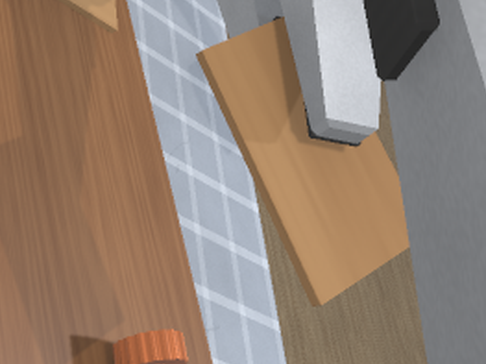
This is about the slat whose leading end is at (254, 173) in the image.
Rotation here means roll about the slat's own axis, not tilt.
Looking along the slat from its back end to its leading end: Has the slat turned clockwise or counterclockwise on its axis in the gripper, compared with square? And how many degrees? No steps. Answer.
counterclockwise, 8°
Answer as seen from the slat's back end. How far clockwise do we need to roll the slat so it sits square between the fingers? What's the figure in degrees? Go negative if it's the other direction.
+8
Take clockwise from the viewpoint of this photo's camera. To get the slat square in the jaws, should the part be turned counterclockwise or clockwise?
counterclockwise
